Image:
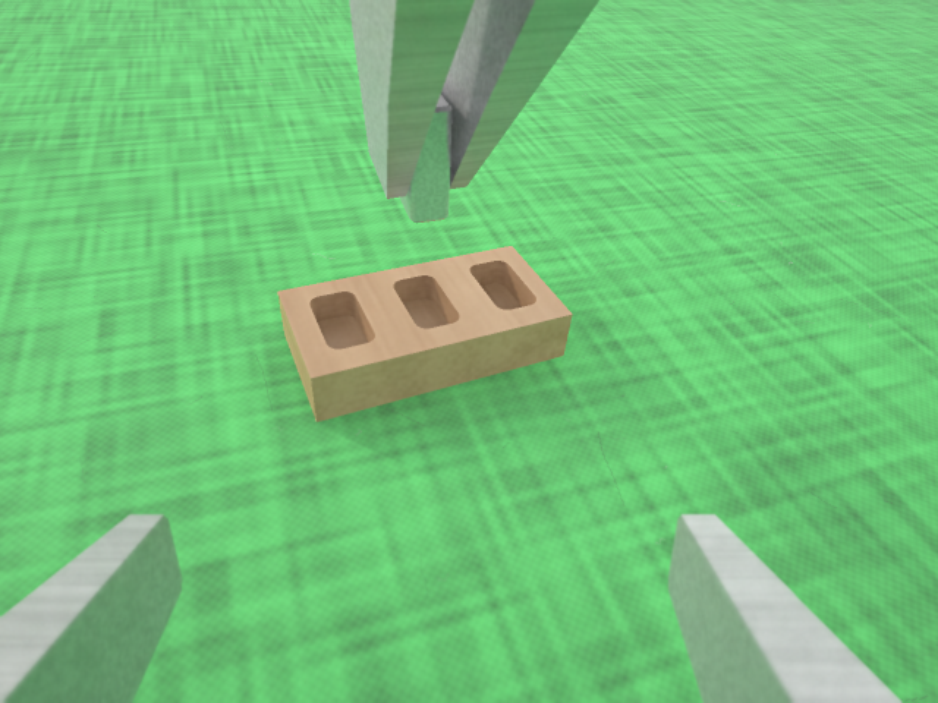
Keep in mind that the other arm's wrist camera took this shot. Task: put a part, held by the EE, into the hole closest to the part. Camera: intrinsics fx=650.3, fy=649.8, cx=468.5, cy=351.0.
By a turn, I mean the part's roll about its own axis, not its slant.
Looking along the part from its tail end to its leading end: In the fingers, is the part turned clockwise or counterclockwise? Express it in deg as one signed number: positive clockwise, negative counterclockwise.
6
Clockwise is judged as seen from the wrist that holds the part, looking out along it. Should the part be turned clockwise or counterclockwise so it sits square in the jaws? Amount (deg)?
Counterclockwise, 6°
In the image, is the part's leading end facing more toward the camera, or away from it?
Away
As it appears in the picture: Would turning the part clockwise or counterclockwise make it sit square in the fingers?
Counterclockwise
